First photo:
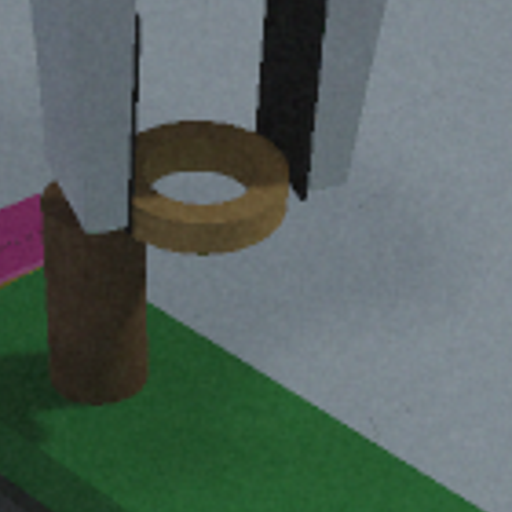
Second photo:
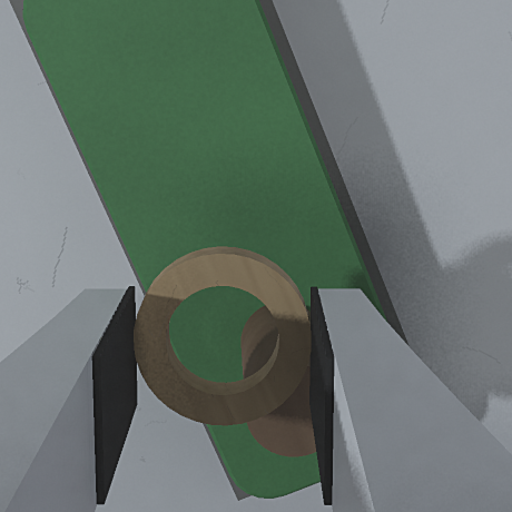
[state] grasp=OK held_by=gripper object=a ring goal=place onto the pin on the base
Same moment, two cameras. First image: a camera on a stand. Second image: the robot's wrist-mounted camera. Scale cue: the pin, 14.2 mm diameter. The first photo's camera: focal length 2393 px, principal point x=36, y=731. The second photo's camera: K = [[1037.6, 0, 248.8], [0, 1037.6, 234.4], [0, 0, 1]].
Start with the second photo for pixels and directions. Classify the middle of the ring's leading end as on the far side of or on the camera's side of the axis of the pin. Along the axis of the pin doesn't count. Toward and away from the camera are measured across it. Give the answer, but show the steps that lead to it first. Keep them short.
The second photo: leading end at x=223, y=330, pin at x=294, y=411
The first photo: leading end at x=198, y=203, pin at x=92, y=198
Let g be the gap along the axis, d the offset away from the second photo's camera, and s the offset to the right in the second photo
s ≈ -8.6 mm
In the second photo it looks -12.2 mm out along the axis: 0.4 g + 0.91 d + 0.07 s = -12.2
In the first photo it looks -1.3 mm out along the axis: 0.84 g + 0.49 d - 0.22 s = -1.3
Solving: g = 4.9 mm, d = -14.9 mm
=> camera's side
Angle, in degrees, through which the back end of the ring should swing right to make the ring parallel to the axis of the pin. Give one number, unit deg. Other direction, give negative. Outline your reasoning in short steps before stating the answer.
Leading end at x=223, y=330
10 mm back along its center line: x=221, y=352
If it were straight, that would be at x=224, y=356
The difference has a component of 2.5 px left
At about 7.99 px/mm, that's 2.5 / 7.99 = 0.3 mm
Its back end leans asin(0.3 / 10) = 2° that way, so its leading end points right
=> +2
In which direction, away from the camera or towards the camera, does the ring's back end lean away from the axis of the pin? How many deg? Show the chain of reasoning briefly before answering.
If it were straight, the ring would be seen about 19° from end-on
It's seen about 16° from end-on
Its back end leans 19 - 16 = 3° towards the camera, so its leading end points away from the camera
=> 3 degrees towards
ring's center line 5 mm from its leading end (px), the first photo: x=200, y=171
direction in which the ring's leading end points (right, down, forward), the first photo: [0.00, 0.68, 0.74]
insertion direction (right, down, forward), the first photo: [0.05, 0.70, 0.71]
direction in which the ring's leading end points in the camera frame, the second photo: [0.01, -0.18, 0.98]
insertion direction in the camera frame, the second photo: [-0.03, -0.24, 0.97]
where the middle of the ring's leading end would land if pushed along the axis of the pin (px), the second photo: x=223, y=318
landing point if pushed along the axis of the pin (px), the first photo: x=198, y=236
